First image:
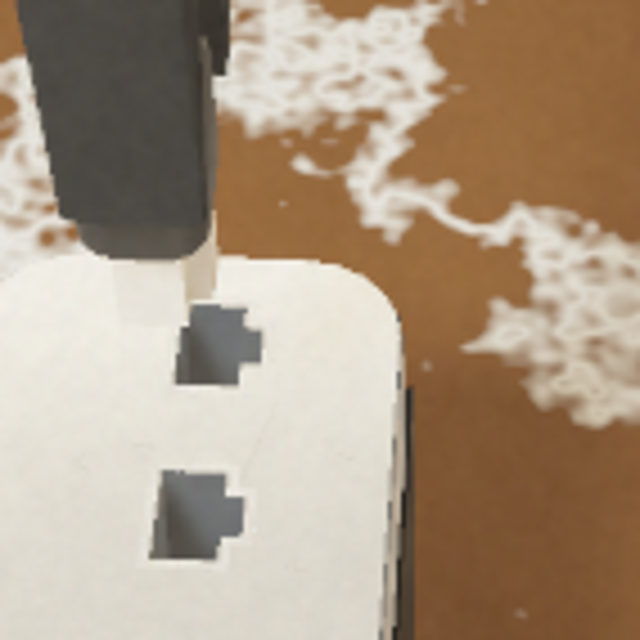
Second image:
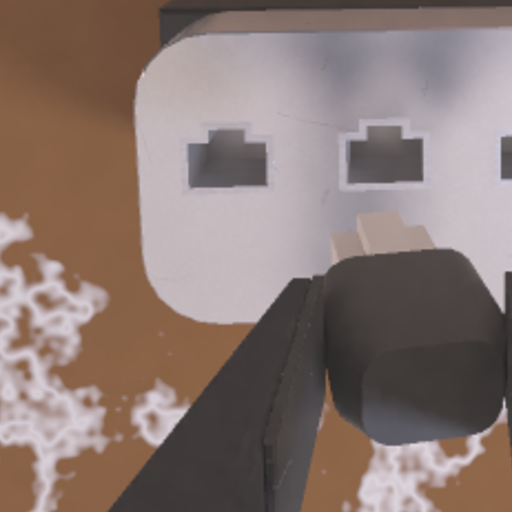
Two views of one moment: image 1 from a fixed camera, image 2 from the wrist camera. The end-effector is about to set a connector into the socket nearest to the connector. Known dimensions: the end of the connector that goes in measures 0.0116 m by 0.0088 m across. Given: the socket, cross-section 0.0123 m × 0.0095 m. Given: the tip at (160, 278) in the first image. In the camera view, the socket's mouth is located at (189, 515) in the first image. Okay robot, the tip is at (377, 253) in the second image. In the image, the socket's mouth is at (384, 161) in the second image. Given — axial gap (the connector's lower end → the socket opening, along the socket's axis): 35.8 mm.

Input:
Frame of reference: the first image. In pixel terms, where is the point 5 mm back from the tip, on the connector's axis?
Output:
(156, 249)
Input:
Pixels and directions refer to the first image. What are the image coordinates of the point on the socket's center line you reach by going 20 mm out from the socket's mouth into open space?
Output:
(177, 391)
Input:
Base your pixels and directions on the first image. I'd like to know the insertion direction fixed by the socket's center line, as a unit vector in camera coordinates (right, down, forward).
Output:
[-0.02, 0.67, 0.75]
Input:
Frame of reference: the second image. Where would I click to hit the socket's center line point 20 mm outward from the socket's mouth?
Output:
(384, 203)
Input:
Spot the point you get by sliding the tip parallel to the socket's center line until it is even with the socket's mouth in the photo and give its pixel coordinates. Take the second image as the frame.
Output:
(380, 166)
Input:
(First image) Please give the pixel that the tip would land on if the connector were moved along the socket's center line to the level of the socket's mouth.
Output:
(181, 509)
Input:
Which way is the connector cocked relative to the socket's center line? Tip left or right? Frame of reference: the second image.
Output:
left
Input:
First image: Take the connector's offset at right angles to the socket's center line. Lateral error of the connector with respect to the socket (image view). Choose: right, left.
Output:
Left
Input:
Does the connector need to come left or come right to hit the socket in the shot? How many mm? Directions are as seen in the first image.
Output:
Right, 1 mm
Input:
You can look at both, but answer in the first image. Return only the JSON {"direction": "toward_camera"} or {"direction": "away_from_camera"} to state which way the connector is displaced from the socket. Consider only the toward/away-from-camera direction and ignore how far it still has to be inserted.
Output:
{"direction": "away_from_camera"}
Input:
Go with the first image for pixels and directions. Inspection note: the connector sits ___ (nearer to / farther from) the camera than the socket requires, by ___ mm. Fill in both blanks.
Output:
Farther from, 1 mm
